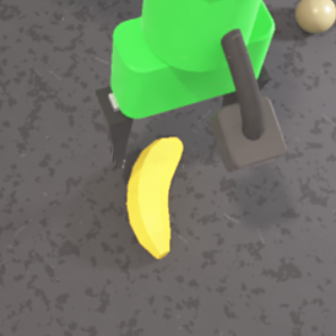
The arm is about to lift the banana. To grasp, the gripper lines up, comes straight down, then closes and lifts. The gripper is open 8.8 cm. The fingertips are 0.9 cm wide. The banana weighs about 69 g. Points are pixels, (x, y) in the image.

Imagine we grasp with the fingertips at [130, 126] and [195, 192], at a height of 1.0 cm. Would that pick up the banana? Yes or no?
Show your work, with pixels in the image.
Way in: clear.
The fingers overlap it by 2.0 cm from their tips.
Width at the pads: 3.5 cm
Once gripped, the pads press on it head-on.
Weight: about 69 g
Center of mass: [153, 189], 3.1 cm horizontally from the middle of where it's gripped
The pads can hold that.
Answer: Yes
